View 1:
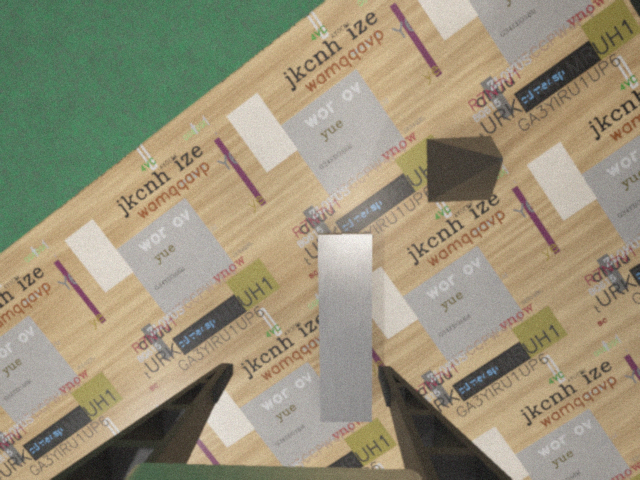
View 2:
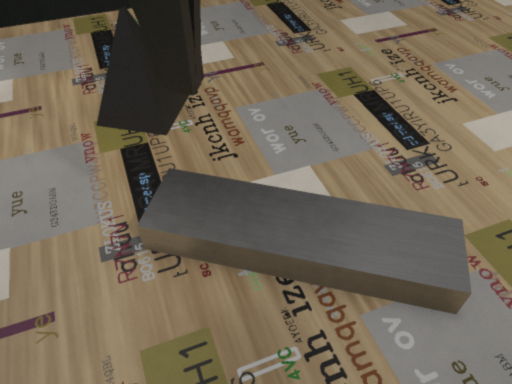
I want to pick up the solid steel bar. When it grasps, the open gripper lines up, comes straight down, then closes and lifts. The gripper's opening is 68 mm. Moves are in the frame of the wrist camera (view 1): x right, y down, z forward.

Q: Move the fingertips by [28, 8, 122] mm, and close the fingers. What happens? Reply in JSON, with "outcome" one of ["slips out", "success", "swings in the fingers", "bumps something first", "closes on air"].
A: {"outcome": "success"}

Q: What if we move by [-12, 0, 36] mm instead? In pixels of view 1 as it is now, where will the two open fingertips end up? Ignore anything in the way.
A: [227, 346] and [346, 348]

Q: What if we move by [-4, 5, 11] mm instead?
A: [230, 370] and [366, 372]
